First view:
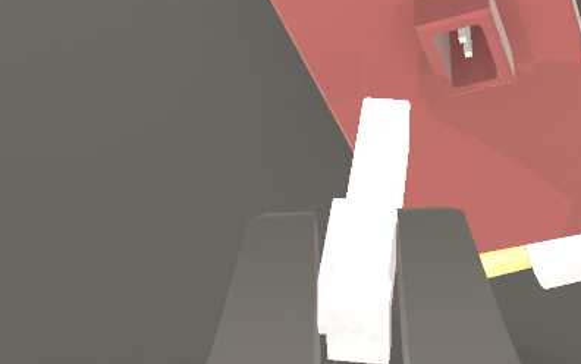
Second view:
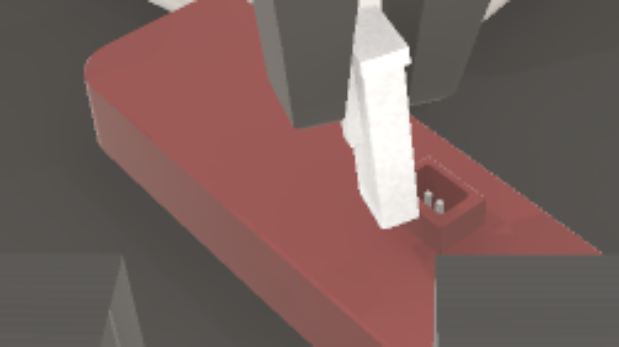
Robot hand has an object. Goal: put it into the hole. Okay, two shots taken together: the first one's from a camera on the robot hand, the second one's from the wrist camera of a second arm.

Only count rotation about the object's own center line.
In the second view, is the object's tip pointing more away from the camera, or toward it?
away

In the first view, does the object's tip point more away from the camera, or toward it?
away
